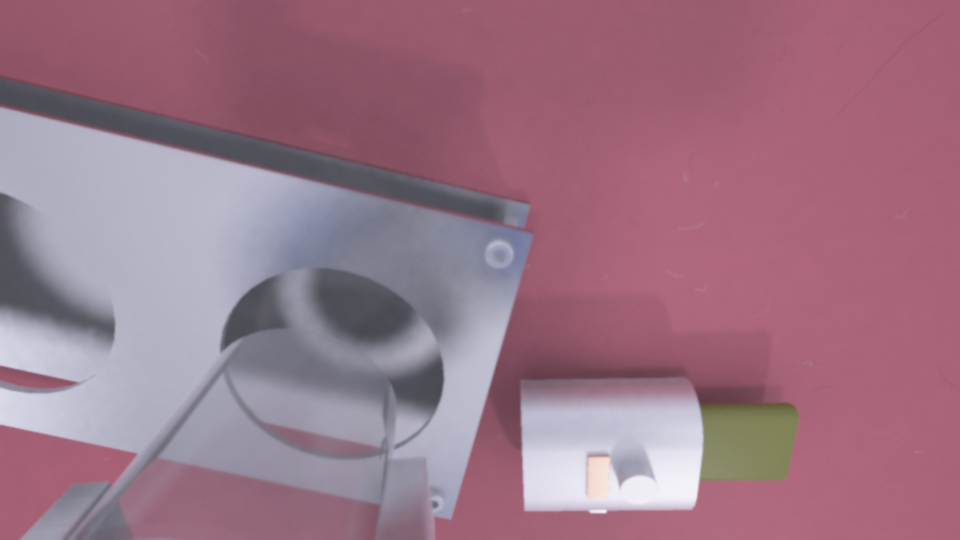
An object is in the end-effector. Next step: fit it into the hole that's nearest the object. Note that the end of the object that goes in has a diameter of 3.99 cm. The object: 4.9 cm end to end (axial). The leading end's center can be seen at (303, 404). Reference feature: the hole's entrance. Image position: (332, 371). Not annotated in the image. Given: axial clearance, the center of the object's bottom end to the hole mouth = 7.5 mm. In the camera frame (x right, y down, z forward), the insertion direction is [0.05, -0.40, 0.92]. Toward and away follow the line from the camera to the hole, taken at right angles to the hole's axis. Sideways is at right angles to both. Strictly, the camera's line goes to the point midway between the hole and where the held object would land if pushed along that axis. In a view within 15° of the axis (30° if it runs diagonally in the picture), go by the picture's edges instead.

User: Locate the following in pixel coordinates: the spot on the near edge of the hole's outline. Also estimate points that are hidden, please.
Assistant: (379, 283)
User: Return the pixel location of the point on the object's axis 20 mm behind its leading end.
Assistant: (273, 481)
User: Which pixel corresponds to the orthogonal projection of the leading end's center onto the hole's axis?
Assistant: (321, 391)
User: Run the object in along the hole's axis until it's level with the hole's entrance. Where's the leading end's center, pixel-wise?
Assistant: (314, 383)
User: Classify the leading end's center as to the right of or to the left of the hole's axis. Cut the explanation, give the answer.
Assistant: Left
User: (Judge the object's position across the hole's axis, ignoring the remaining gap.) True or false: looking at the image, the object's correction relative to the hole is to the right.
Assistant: True
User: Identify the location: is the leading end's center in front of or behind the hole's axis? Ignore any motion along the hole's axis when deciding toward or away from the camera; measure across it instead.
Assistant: Behind
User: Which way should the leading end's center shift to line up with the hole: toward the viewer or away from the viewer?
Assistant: Toward
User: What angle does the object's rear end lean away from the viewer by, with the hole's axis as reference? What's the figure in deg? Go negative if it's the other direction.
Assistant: 4
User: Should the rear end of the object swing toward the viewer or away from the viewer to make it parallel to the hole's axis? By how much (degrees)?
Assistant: Toward, 4 degrees
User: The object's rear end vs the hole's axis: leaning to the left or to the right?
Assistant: Right
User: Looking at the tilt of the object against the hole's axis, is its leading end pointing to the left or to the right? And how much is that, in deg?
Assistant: Left, 5 degrees
